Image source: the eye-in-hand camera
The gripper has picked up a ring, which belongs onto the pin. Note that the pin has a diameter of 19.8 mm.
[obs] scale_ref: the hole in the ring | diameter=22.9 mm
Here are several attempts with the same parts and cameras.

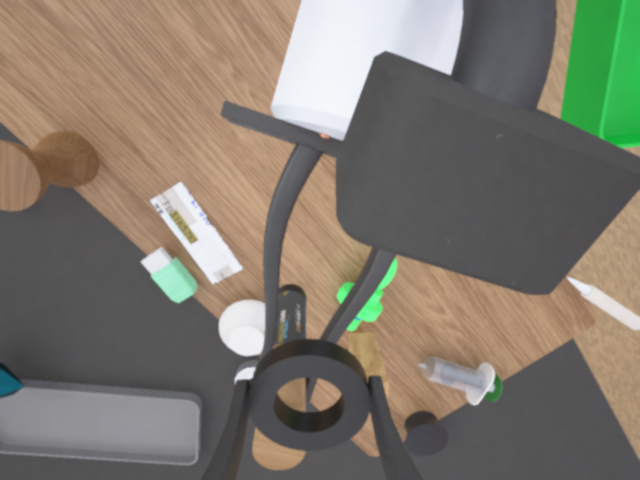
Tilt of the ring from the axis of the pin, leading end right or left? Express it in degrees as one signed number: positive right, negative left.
2
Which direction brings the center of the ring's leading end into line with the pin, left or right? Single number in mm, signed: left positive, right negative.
10.1
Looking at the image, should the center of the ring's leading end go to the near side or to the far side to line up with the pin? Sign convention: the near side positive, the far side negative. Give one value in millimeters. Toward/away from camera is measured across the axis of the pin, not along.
-30.8
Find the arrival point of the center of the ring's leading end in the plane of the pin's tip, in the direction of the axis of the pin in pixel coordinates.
(309, 382)
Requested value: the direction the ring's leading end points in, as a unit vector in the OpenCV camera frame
[0.00, -0.36, 0.93]

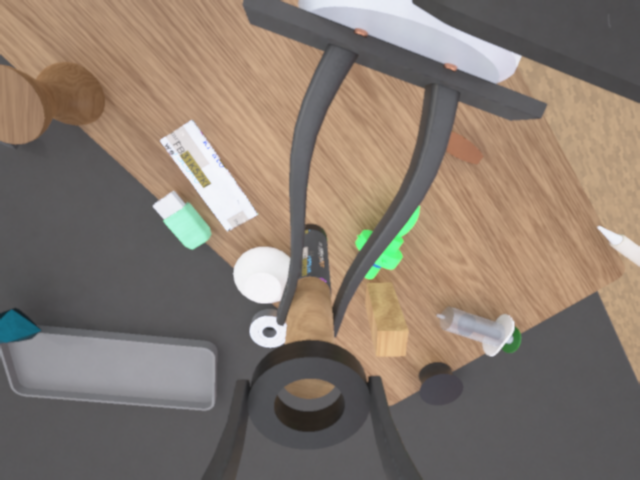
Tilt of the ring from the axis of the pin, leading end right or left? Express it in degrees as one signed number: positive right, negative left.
-1
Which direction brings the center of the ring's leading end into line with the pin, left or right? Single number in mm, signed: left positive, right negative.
0.0
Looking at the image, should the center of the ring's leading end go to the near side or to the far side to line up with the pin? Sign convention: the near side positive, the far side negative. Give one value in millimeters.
0.1
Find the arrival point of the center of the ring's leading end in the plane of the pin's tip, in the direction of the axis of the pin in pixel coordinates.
(309, 378)
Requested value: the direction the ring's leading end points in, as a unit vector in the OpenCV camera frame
[-0.04, -0.39, 0.92]

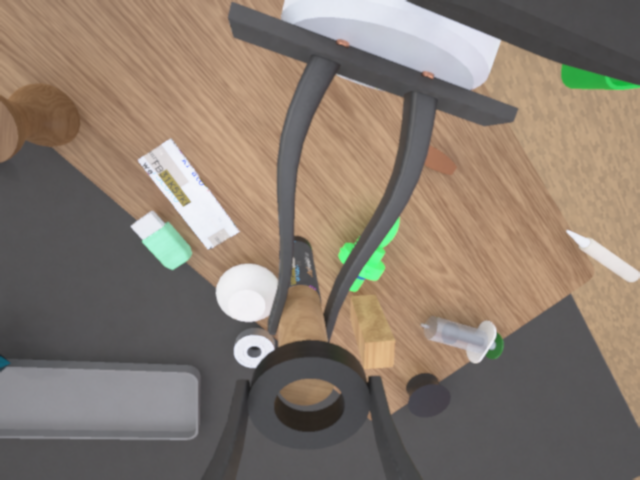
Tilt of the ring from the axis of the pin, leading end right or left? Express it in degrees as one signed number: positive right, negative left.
3
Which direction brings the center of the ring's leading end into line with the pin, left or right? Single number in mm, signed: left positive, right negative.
0.9
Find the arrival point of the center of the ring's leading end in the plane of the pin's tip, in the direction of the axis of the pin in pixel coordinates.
(308, 382)
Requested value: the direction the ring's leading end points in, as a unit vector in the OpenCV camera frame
[-0.04, -0.39, 0.92]

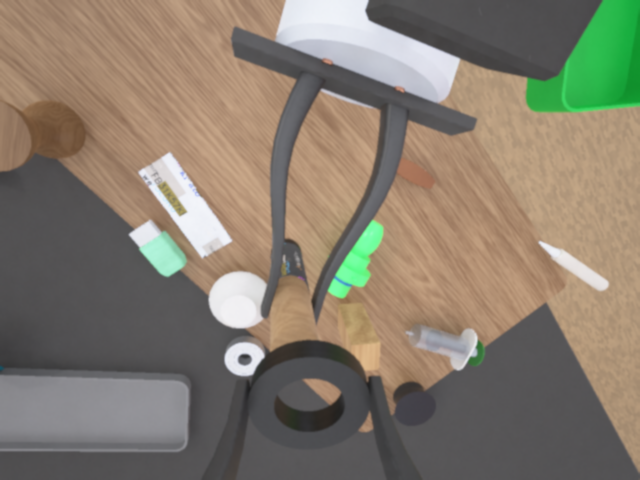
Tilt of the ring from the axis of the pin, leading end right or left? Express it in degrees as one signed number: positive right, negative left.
5
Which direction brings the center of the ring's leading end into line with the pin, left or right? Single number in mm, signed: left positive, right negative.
3.5
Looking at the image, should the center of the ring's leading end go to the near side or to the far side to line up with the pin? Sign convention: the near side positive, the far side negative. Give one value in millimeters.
1.4
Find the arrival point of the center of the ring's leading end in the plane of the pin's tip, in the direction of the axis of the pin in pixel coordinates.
(304, 353)
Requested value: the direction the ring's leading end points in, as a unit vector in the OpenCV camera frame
[-0.04, -0.39, 0.92]

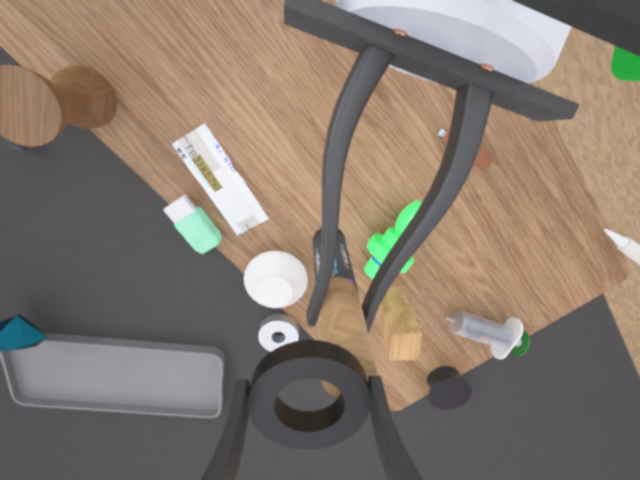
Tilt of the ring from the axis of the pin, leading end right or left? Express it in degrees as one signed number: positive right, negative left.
0
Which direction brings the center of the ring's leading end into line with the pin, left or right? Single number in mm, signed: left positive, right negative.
-14.2
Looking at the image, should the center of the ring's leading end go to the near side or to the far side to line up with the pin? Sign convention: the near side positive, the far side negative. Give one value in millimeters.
0.1
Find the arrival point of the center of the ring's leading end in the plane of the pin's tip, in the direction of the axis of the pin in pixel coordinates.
(309, 381)
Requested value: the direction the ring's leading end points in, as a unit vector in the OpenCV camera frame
[-0.04, -0.39, 0.92]

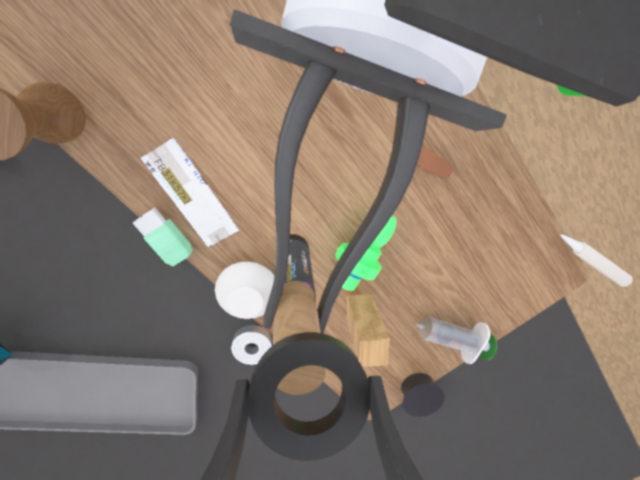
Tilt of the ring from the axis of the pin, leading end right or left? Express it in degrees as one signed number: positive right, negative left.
-1
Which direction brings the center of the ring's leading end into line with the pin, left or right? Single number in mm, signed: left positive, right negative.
3.2
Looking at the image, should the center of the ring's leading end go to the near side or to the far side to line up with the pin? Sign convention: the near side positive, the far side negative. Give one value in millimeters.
-0.5
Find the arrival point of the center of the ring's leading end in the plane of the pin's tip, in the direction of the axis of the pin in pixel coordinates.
(307, 371)
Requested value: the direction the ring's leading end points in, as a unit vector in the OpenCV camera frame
[-0.09, -0.05, 0.99]

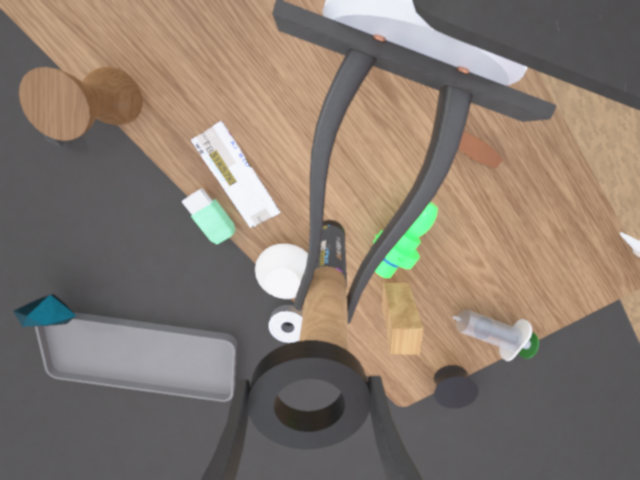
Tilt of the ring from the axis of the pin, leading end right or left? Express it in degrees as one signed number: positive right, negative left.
-5
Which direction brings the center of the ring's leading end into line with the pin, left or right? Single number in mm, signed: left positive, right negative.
-4.0
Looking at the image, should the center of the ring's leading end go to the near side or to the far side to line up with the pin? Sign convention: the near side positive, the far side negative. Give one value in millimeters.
0.6
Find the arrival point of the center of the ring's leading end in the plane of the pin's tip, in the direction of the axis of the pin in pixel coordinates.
(312, 355)
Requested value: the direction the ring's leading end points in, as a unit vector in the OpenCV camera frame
[-0.04, -0.40, 0.92]

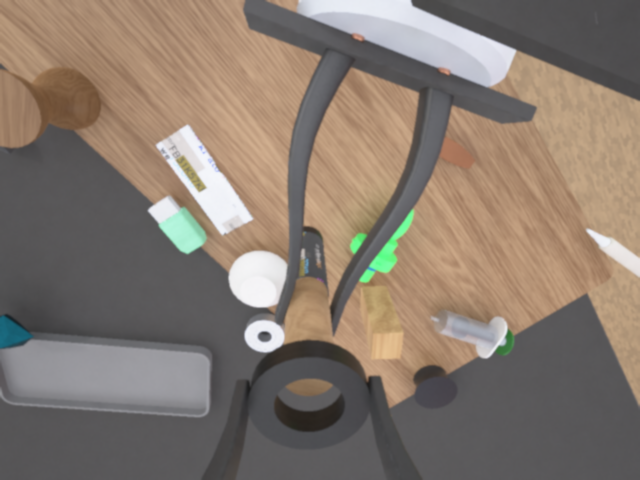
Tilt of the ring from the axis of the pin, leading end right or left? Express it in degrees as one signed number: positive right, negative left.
0
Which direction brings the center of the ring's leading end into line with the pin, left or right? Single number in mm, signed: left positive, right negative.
0.0
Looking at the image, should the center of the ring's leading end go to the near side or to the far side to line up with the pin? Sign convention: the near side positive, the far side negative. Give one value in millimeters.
0.0
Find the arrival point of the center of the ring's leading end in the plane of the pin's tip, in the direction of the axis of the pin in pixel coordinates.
(309, 374)
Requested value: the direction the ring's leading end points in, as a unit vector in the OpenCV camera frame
[-0.04, -0.39, 0.92]
